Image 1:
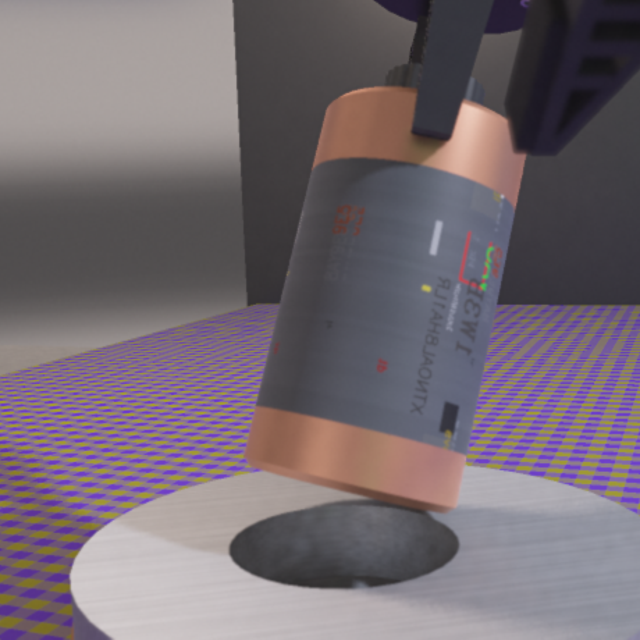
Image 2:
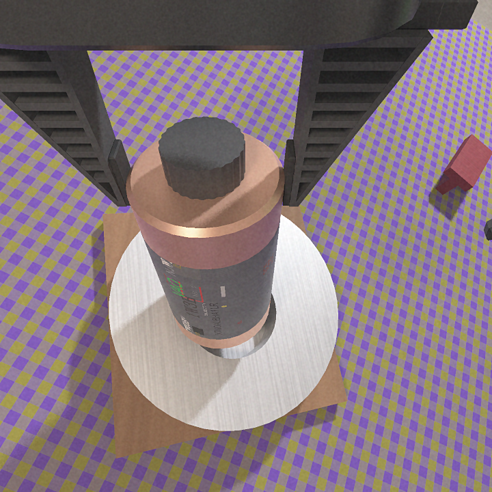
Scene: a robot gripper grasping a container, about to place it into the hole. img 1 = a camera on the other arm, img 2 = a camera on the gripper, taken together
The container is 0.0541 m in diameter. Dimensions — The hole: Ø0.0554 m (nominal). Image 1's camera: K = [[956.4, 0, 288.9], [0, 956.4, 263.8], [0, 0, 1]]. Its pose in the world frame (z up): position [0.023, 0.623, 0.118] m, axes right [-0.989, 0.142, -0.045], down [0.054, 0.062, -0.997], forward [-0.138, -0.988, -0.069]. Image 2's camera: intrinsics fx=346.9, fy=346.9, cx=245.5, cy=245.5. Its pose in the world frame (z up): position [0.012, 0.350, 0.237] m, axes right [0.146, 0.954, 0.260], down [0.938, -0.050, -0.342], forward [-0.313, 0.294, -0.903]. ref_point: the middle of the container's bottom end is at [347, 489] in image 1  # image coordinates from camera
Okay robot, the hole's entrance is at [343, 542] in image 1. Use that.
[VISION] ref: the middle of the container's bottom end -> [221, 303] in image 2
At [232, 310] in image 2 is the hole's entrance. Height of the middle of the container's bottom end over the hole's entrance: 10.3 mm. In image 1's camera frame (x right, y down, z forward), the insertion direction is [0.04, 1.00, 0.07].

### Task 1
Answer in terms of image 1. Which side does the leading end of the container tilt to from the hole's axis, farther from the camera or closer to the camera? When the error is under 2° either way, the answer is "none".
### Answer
Closer
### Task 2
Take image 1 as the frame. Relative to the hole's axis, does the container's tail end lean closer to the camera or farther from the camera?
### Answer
Farther
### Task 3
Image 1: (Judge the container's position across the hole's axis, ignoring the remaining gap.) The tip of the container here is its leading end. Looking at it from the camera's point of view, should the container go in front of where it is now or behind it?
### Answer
front
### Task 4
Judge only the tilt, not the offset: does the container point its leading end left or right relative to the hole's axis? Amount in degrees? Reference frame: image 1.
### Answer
Left, 15°
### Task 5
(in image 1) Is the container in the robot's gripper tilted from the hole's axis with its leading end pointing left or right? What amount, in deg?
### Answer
Left, 15°
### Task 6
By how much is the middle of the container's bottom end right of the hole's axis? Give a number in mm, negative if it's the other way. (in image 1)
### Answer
1
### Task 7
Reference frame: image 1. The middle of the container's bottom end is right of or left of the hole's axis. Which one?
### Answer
Right
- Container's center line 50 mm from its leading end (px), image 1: [389, 296]
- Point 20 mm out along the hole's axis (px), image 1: [339, 461]
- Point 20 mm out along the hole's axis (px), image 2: [240, 303]
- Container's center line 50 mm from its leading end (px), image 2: [215, 251]
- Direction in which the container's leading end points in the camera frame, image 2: [0.00, 0.59, 0.81]
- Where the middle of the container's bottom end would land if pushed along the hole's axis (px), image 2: [218, 306]
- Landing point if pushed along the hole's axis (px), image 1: [348, 529]
